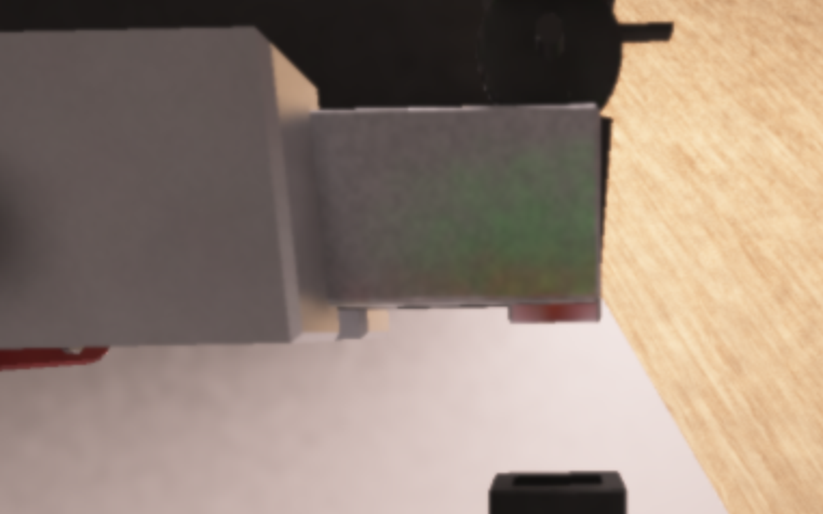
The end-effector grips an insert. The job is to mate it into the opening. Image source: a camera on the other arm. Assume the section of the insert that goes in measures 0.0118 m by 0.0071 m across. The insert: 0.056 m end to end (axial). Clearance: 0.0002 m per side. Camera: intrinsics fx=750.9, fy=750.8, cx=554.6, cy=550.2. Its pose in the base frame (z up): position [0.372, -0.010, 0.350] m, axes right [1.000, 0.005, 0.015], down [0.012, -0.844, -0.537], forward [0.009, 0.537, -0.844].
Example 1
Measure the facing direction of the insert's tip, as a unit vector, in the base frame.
[0.03, -0.66, -0.75]
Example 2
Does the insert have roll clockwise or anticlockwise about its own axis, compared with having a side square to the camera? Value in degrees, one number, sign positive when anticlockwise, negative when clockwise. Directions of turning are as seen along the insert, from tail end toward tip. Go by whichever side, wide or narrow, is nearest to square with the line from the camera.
0.0
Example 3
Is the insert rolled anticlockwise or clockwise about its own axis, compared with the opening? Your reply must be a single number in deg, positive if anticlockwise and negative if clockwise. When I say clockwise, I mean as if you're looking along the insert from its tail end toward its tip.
0.0
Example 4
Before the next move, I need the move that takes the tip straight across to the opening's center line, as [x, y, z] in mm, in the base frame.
[0.0, 0.0, 0.0]
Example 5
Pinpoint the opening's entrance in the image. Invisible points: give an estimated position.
(557, 480)
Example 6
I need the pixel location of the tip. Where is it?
(554, 323)
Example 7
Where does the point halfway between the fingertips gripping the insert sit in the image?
(595, 219)
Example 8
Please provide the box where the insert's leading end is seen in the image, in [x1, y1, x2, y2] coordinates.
[509, 322, 599, 324]
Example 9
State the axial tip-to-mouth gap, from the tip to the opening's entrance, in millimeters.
20 mm
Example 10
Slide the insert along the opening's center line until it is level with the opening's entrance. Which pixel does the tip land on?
(557, 480)
